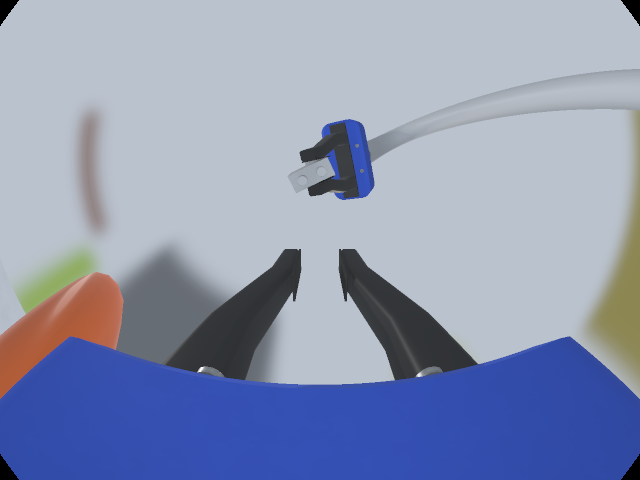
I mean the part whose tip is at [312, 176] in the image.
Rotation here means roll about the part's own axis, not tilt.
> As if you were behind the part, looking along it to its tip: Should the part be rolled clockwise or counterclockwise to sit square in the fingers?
counterclockwise
